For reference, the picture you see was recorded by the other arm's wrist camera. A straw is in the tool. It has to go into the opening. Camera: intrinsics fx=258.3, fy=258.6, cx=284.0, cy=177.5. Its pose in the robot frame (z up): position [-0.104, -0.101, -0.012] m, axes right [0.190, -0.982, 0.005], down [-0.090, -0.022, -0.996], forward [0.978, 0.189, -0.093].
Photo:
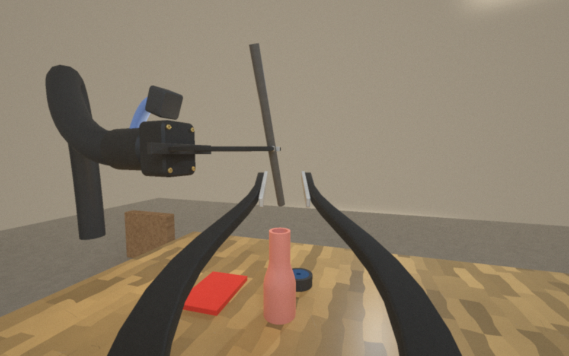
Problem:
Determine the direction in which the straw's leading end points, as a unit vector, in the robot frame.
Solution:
[0.43, -0.05, -0.90]
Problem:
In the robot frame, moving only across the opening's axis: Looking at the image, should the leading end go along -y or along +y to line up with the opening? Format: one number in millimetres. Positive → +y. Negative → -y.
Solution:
1.3
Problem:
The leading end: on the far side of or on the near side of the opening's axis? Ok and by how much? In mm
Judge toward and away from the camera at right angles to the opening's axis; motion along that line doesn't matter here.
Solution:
Hard to tell from this view: somewhere between 8.0 mm to the near side and 7.0 mm to the far side. A closer look or another angle would help.
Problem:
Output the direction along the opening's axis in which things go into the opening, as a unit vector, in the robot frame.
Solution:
[0.00, 0.00, -1.00]
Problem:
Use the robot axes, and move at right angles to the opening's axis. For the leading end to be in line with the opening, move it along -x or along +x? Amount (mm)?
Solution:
Can't tell exactly from this view: somewhere between 10.0 mm -x and 3.0 mm +x. I'd look again from closer, or from another side.
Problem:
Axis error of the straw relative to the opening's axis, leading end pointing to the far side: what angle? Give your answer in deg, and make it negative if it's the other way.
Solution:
25
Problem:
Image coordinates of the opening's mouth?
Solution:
[279, 230]
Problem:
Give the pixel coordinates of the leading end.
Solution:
[281, 204]
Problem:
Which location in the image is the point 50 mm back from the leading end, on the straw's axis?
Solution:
[274, 161]
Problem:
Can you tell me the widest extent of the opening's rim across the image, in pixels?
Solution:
16 px
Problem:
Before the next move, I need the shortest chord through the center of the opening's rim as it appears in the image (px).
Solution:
5 px
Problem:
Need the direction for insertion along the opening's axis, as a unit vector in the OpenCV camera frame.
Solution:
[0.00, 1.00, 0.09]
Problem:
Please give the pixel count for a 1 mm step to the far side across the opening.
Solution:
0.3
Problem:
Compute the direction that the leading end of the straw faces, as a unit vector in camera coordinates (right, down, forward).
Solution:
[0.13, 0.86, 0.50]
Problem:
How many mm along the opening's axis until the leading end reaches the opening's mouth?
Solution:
28.0 mm
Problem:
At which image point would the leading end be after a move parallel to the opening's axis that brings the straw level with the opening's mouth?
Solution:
[281, 230]
